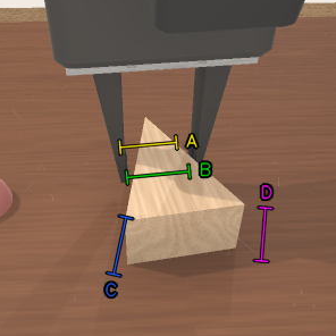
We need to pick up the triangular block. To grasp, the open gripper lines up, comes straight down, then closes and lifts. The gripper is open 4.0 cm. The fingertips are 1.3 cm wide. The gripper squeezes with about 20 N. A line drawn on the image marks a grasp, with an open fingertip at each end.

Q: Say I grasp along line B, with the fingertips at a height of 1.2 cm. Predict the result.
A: It's held firmly, and lifts cleanly.
